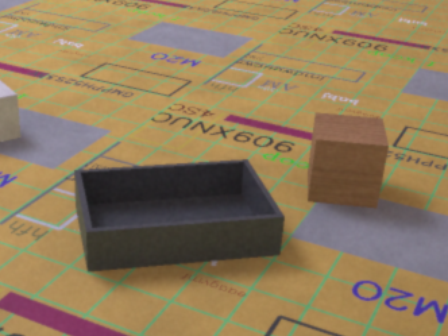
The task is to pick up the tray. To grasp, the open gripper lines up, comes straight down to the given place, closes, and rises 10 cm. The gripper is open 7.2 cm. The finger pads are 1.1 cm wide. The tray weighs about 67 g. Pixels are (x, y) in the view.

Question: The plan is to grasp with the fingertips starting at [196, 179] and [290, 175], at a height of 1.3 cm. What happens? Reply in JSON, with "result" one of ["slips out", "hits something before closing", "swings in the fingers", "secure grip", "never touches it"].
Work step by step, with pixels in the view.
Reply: Way in: a finger hits the tray at [197, 163].
Answer: {"result": "hits something before closing"}
